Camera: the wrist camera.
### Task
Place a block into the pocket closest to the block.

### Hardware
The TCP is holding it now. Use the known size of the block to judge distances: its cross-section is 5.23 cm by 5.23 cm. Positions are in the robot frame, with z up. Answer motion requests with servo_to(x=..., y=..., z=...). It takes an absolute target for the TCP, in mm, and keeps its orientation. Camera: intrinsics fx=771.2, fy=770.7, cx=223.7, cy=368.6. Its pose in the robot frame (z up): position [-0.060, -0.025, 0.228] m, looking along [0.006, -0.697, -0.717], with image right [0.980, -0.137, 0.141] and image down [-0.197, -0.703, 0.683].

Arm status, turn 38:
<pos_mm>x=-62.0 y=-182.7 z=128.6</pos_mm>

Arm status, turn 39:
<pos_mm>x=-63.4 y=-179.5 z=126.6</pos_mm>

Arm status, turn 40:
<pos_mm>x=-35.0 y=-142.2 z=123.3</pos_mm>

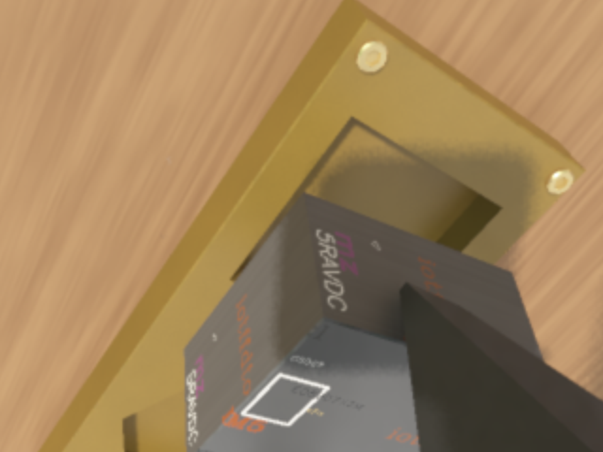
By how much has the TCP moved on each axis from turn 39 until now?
x=28.4 y=37.3 z=-3.3
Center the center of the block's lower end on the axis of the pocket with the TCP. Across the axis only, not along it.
servo_to(x=-19.2, y=-153.4, z=123.3)
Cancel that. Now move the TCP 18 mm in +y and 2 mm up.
servo_to(x=-35.0, y=-124.2, z=125.3)
